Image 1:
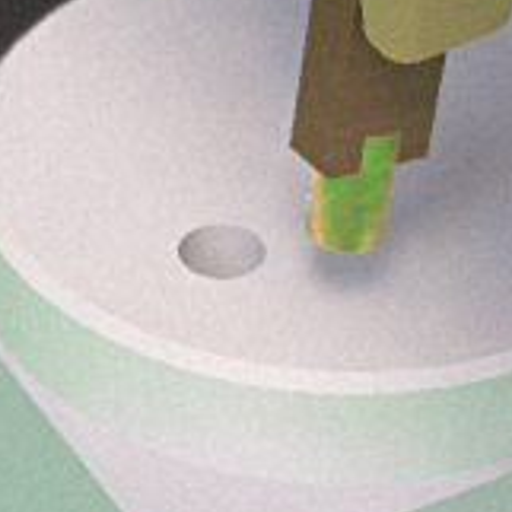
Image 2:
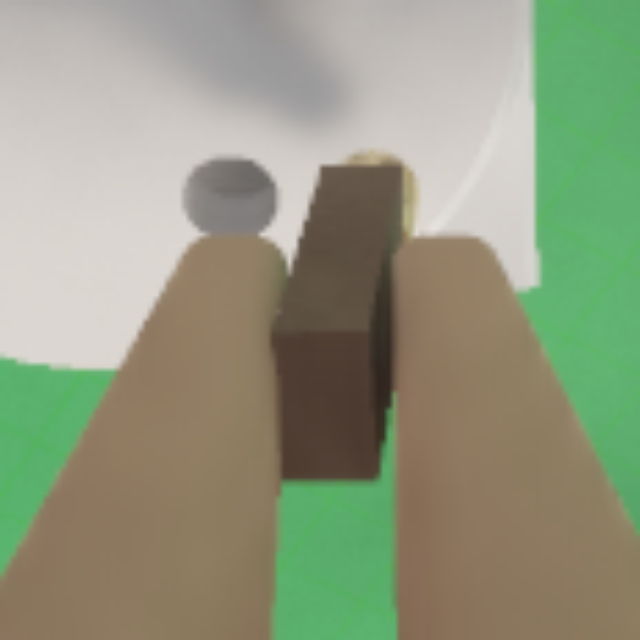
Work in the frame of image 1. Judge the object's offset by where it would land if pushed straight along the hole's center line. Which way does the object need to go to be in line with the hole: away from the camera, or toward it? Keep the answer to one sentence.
It needs to go away from the camera.

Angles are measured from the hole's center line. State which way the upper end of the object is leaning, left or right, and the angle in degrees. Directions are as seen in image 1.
Right, 4 degrees

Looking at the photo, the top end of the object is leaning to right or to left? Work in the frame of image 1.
right

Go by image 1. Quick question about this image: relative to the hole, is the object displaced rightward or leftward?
It's displaced rightward.

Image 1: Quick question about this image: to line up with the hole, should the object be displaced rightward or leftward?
It should be displaced leftward.

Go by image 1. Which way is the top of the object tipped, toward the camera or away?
away
